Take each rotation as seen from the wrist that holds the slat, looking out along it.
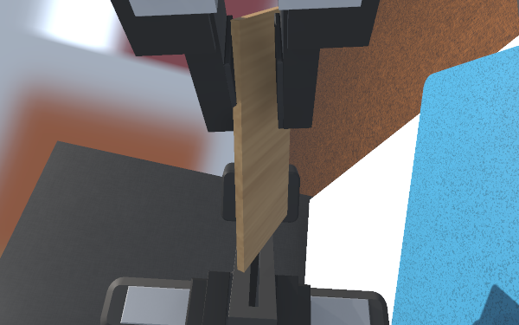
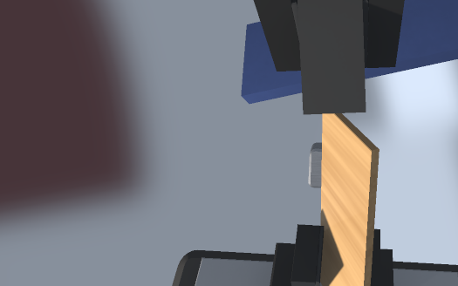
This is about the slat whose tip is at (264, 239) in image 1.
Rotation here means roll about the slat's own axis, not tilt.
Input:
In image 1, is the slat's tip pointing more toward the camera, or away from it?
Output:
away
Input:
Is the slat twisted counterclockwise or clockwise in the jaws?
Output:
clockwise
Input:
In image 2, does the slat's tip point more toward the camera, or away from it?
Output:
toward
